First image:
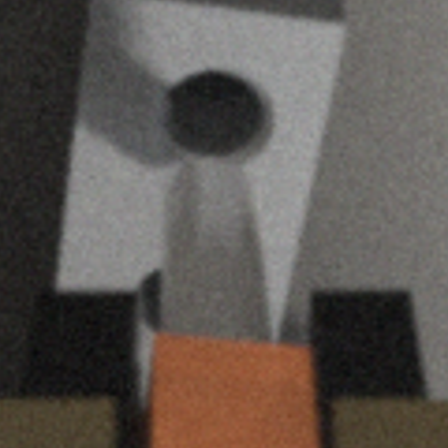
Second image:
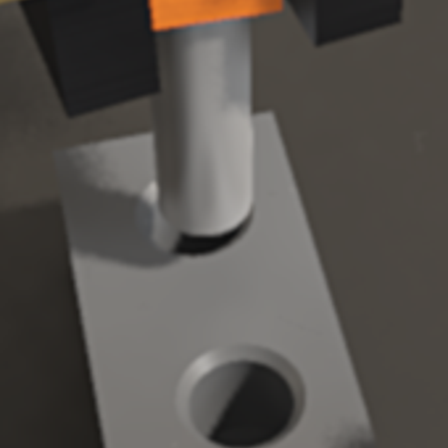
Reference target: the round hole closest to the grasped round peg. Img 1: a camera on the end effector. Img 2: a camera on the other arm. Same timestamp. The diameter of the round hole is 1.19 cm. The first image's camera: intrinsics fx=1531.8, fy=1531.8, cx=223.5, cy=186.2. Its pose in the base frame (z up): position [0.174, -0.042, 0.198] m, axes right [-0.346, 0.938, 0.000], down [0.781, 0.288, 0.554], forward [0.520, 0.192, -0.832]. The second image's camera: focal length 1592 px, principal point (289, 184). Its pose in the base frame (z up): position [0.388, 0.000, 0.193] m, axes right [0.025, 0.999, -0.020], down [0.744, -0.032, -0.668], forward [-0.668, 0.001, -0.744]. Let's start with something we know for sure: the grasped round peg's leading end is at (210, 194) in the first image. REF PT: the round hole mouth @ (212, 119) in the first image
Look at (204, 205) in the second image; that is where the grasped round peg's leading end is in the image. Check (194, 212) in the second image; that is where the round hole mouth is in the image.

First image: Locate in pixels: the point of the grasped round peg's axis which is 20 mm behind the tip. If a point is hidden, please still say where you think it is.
(215, 302)

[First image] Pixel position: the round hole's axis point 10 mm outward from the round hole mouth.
(211, 166)

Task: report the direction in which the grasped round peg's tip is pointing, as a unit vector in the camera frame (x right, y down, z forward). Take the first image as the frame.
[-0.03, -0.55, 0.83]

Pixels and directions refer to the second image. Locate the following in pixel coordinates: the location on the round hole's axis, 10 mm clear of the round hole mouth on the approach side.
(188, 156)

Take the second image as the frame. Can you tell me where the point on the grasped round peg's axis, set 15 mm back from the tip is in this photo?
(200, 114)

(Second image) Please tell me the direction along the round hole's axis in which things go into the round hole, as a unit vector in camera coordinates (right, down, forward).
[0.02, 0.67, 0.74]

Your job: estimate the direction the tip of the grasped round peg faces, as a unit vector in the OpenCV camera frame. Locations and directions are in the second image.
[-0.01, 0.68, 0.74]

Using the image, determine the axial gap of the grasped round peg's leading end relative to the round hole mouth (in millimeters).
7.1

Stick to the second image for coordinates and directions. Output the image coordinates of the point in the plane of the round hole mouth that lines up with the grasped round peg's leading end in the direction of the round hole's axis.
(208, 244)

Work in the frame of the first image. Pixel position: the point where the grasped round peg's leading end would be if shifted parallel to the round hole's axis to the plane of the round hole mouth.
(210, 160)

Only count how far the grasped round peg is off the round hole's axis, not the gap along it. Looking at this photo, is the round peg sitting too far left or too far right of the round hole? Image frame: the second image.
It's sitting too far right.

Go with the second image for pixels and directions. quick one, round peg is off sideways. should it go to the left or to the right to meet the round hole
to the left

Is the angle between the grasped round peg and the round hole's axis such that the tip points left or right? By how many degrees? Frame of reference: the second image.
2 deg left

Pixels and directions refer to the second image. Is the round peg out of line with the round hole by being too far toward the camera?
Yes
